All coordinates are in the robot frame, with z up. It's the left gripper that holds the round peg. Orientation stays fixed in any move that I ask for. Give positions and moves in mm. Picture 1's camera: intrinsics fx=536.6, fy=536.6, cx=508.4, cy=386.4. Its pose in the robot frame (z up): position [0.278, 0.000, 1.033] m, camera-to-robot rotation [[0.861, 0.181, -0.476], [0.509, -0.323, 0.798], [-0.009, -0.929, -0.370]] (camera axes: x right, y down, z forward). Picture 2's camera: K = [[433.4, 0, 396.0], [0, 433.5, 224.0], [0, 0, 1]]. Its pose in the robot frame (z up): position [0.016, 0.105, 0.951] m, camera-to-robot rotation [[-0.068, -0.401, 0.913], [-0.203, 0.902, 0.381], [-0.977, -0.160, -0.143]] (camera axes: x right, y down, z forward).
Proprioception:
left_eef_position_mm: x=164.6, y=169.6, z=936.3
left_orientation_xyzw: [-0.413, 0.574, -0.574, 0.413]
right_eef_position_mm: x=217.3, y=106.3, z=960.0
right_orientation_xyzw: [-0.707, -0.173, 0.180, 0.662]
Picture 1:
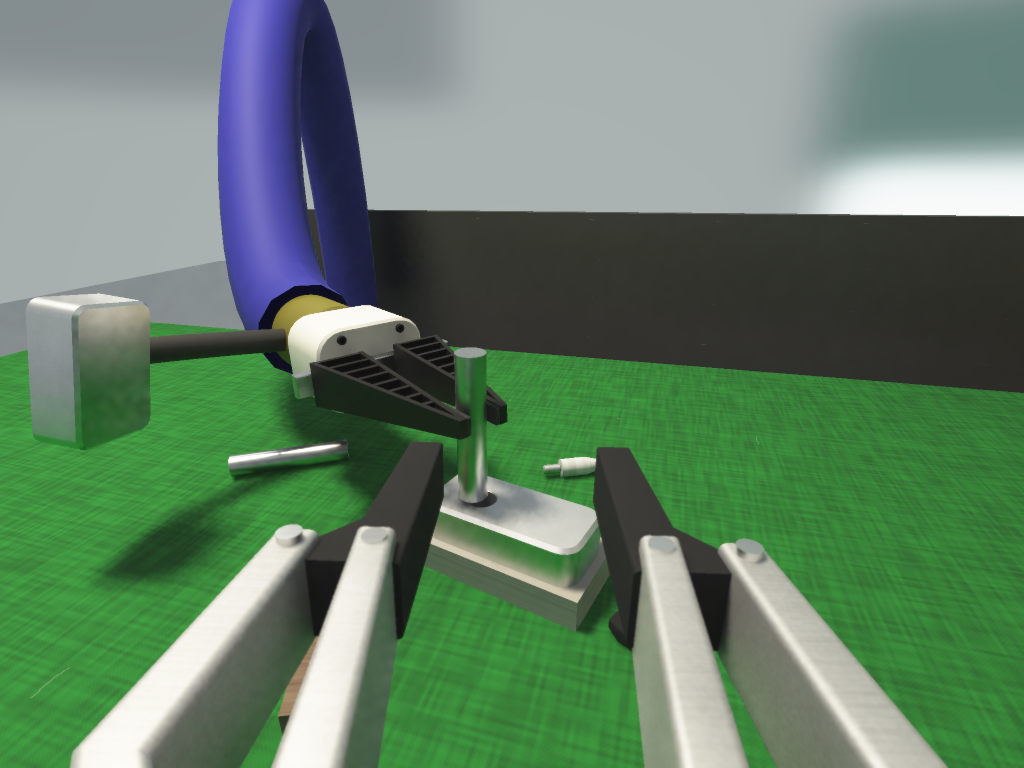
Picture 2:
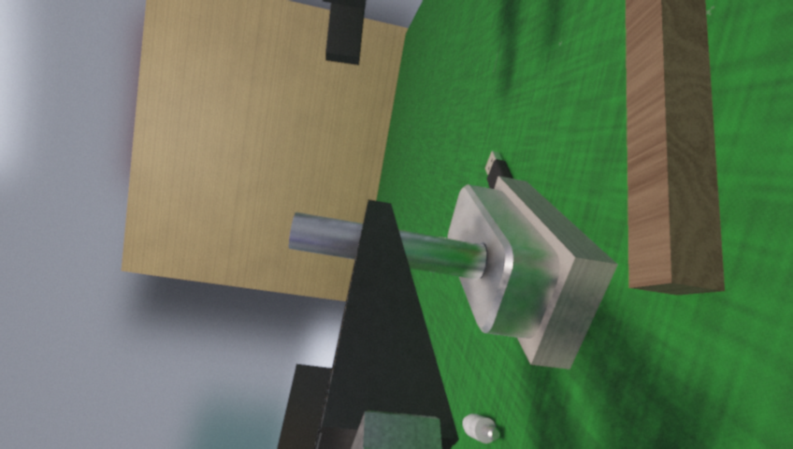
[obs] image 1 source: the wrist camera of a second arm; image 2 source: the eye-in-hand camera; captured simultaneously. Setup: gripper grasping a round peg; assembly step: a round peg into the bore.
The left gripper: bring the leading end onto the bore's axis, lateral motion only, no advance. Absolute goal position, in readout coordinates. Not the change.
x=168.4, y=171.0, z=936.3
